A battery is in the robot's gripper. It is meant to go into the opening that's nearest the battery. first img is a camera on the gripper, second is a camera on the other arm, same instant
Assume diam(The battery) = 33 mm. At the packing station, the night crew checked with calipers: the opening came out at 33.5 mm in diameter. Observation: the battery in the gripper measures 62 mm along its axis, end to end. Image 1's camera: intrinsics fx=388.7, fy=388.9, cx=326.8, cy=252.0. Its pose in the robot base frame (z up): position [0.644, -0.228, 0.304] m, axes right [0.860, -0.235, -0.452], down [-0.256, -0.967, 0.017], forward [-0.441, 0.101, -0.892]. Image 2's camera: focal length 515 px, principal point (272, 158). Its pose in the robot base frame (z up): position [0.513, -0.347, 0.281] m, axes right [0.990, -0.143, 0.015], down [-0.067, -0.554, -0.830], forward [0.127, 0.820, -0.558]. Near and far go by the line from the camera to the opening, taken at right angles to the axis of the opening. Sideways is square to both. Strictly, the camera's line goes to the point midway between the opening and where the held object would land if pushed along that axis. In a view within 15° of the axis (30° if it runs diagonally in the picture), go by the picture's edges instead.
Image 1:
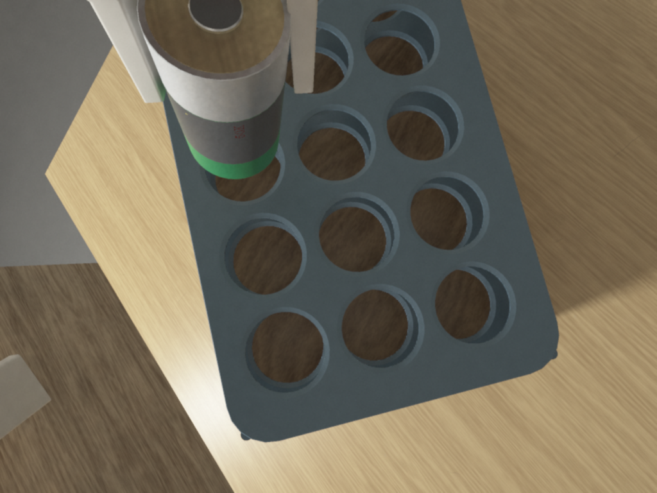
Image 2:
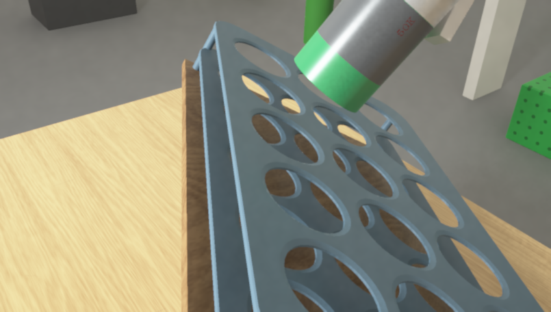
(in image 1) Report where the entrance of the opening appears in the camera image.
(242, 163)

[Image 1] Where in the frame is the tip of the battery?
(234, 137)

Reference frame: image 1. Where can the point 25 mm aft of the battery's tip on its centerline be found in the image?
(229, 100)

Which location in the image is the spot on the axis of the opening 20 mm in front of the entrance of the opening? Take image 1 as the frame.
(233, 146)

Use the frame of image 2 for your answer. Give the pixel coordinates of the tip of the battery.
(325, 85)

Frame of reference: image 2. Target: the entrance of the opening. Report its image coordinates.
(287, 135)

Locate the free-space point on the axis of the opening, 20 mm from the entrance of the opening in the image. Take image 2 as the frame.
(313, 97)

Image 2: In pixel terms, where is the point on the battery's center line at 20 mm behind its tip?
(359, 46)

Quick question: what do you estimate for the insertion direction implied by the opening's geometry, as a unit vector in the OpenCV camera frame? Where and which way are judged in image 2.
[-0.51, 0.75, 0.42]

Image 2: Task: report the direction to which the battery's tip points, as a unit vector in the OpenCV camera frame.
[-0.62, 0.71, 0.34]

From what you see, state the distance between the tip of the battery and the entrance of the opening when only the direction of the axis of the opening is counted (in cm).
2.67

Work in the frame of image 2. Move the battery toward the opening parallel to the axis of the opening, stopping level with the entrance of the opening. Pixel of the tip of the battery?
(290, 136)

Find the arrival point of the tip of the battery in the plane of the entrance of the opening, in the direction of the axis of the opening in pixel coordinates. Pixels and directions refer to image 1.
(246, 161)

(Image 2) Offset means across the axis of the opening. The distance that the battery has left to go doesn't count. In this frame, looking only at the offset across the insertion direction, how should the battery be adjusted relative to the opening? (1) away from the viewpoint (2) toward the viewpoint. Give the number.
2

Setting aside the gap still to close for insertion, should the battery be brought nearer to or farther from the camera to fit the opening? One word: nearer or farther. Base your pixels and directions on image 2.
nearer

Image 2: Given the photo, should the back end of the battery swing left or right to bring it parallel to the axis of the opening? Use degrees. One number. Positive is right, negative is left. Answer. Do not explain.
-7

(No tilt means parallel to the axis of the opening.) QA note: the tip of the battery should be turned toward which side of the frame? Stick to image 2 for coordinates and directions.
Right

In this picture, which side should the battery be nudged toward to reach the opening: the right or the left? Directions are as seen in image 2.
It should be nudged toward the left.

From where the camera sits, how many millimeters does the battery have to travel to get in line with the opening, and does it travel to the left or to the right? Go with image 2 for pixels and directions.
1.4 mm, to the left

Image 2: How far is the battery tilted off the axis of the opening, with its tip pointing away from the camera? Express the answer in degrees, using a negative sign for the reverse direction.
-5

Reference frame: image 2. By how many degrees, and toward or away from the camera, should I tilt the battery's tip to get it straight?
5 degrees, away from the camera.

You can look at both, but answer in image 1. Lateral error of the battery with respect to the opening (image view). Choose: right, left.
Right

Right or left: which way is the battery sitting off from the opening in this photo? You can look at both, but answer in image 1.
right
